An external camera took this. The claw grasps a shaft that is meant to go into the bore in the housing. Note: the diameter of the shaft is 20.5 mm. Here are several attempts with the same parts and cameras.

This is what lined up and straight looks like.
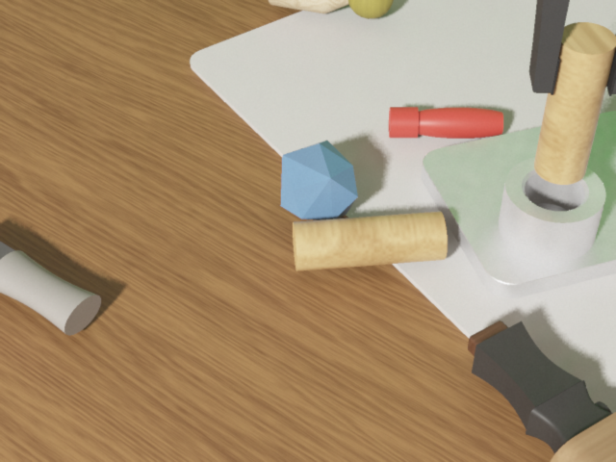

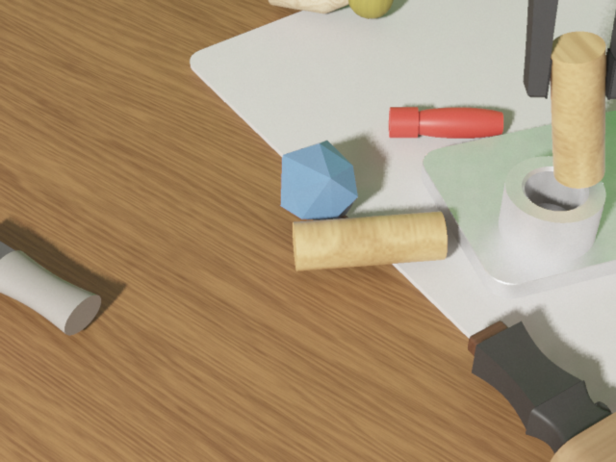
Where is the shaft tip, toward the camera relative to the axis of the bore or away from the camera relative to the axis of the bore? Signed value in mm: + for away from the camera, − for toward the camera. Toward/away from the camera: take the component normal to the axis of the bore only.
9.8

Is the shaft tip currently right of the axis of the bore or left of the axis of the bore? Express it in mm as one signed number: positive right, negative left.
7.7

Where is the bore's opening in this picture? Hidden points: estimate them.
[555, 188]

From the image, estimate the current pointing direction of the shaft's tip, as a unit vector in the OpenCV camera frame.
[0.19, 0.71, 0.68]

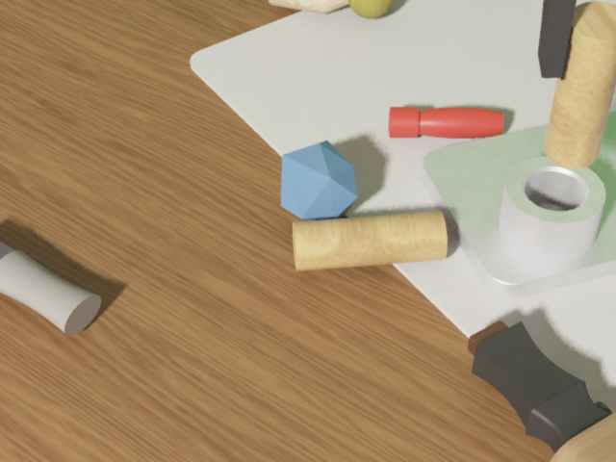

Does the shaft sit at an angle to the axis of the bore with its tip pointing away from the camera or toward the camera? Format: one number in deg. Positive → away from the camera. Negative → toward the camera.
5.3

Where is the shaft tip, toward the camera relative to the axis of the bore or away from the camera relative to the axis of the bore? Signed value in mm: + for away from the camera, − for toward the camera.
-10.5

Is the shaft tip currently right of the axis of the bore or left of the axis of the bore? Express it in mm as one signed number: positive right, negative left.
2.8

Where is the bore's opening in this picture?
[555, 188]

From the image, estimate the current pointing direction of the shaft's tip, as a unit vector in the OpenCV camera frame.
[0.04, 0.65, 0.76]
